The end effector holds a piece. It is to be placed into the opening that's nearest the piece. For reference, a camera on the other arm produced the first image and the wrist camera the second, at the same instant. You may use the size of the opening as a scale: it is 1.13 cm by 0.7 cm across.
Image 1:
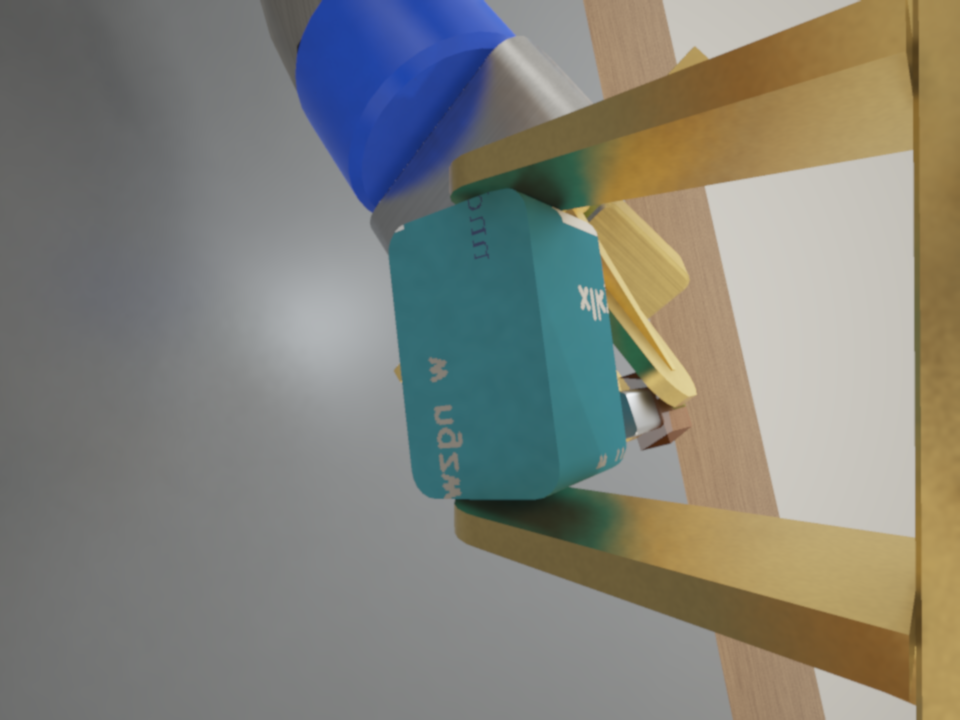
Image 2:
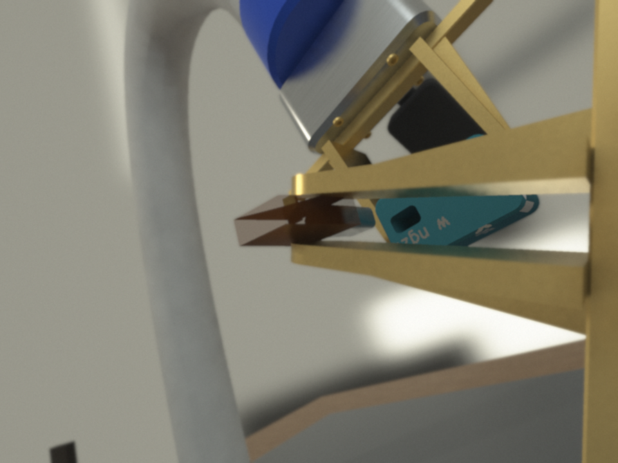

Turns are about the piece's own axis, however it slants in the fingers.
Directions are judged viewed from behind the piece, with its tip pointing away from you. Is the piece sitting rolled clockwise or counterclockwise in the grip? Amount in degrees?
Counterclockwise, 20.0°

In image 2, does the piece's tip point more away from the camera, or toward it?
Away

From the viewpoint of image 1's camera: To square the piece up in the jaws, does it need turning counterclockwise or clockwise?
Counterclockwise
